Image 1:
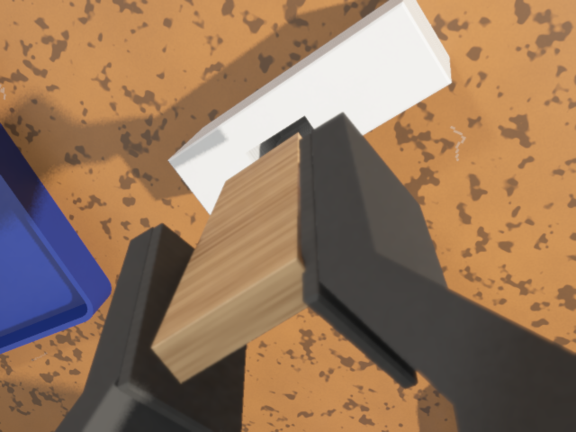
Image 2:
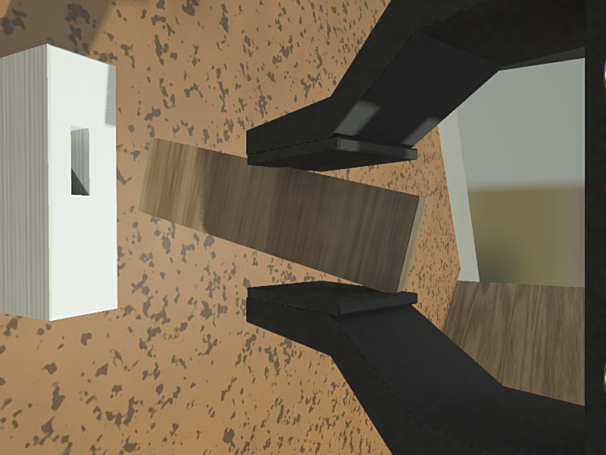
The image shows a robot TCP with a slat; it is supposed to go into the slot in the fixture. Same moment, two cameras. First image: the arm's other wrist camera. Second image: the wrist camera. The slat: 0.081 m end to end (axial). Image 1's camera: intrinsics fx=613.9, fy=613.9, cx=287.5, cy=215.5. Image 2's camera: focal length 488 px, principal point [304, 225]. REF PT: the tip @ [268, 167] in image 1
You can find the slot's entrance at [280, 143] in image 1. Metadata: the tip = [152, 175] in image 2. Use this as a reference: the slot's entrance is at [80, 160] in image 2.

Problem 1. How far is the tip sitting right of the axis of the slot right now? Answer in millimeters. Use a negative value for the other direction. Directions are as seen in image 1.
4

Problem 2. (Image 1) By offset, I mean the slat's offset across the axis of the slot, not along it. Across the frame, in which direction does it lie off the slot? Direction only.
right

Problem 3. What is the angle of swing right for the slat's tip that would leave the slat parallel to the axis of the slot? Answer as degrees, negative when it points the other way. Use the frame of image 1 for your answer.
11.1

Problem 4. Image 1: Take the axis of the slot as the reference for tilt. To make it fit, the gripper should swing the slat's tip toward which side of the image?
Right

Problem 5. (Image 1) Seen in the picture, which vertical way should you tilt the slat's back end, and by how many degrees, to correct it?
Down, 8.2°

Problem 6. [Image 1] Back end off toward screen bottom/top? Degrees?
Toward screen top, 8.2°

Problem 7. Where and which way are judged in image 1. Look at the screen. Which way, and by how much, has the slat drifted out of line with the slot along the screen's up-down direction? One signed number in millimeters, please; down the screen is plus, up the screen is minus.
-5 mm

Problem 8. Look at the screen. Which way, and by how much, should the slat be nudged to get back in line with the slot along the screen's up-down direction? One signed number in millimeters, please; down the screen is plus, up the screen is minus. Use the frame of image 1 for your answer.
+5 mm
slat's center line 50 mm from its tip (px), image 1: [254, 236]
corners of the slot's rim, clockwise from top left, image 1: [245, 153], [304, 115], [317, 134], [258, 170]
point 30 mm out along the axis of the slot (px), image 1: [254, 183]
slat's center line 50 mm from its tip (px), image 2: [293, 213]
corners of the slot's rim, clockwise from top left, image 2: [70, 124], [89, 127], [89, 195], [71, 194]
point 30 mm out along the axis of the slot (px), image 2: [145, 153]
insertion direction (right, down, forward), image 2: [-0.87, 0.00, 0.50]
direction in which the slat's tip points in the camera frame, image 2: [-0.84, -0.24, 0.48]
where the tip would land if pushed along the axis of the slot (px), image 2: [85, 180]
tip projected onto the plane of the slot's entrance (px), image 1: [293, 128]
